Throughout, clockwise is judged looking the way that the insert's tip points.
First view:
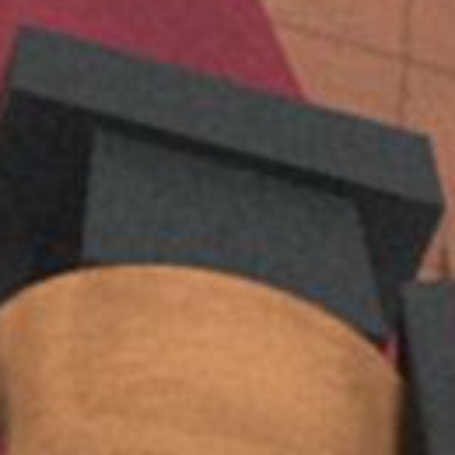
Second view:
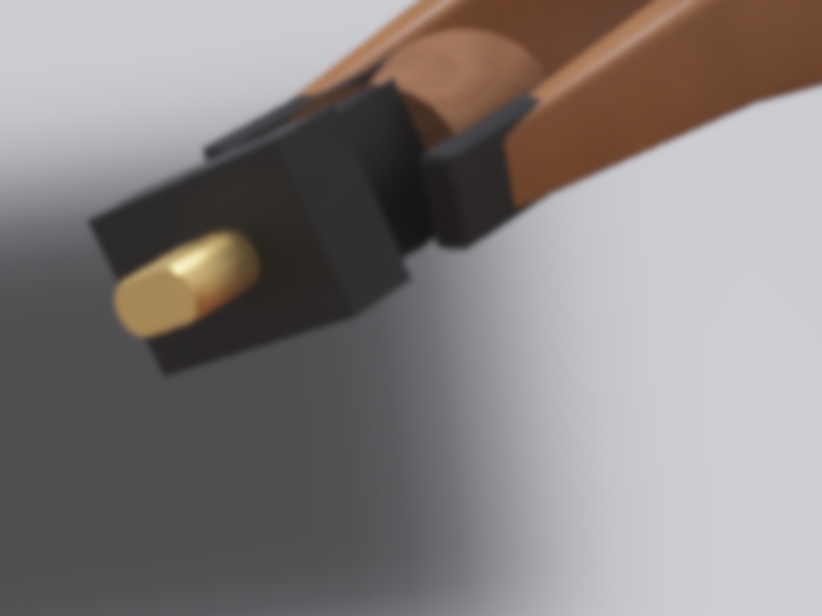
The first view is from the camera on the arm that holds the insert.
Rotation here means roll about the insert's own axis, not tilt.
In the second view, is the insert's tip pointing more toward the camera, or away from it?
Toward

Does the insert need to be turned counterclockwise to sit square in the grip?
Yes
